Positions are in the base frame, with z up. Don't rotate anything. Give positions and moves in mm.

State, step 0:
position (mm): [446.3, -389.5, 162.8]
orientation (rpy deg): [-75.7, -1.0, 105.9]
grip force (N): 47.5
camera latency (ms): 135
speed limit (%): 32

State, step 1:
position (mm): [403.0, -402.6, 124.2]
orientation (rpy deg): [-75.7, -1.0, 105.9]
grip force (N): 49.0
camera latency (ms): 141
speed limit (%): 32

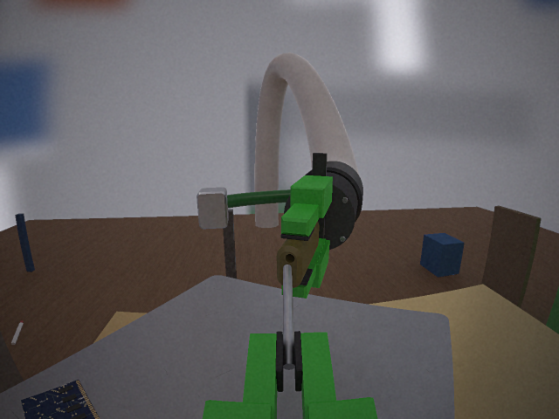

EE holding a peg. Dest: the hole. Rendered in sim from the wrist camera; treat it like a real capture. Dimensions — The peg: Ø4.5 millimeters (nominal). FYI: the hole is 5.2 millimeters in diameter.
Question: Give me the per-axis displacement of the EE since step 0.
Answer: [-43.3, -13.1, -38.6]
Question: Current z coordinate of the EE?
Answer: 124.2 mm
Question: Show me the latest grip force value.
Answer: 49.0 N
